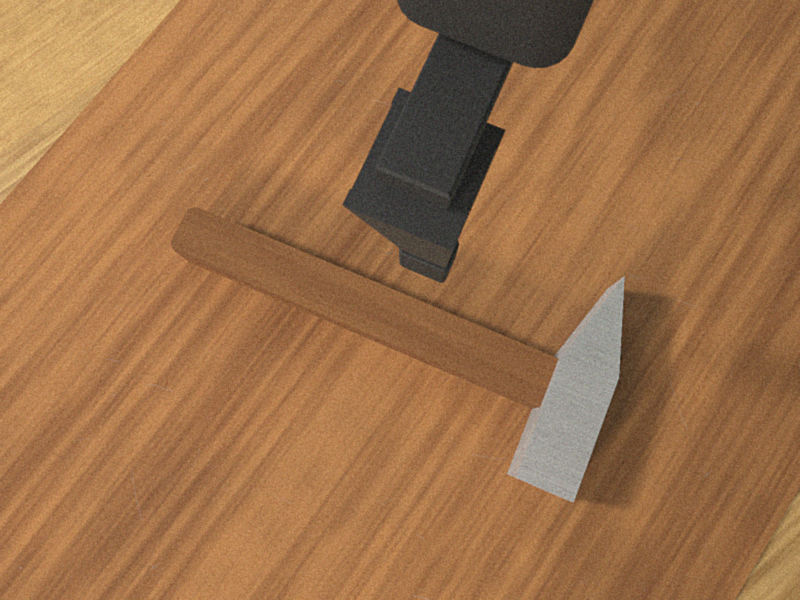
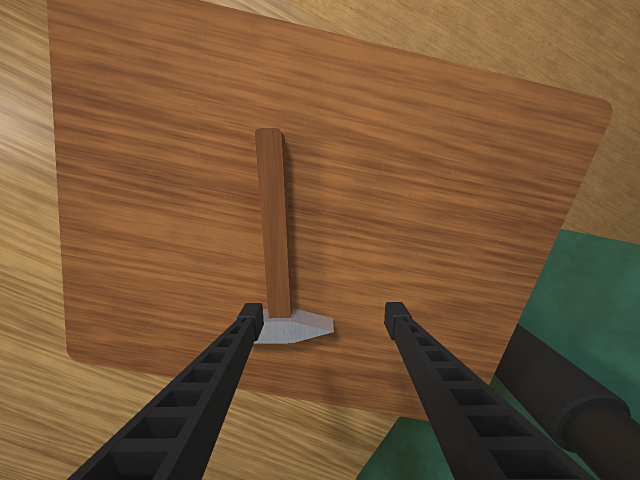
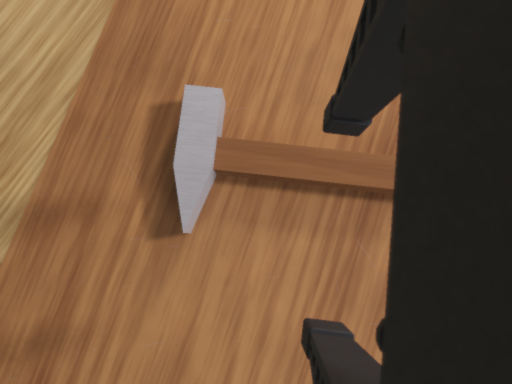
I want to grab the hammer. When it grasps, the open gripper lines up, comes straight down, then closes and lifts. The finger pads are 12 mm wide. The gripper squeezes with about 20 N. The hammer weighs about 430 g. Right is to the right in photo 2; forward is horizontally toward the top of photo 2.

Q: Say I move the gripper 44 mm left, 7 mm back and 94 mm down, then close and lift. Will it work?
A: No

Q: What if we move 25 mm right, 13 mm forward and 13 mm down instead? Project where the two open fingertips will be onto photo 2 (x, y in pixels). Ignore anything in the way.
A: (307, 283) and (421, 282)

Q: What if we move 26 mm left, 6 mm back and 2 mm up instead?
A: (217, 325) and (339, 324)

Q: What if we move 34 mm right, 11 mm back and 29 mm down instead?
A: (321, 305) and (420, 305)

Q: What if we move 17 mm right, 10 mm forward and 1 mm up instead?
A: (292, 299) and (416, 299)
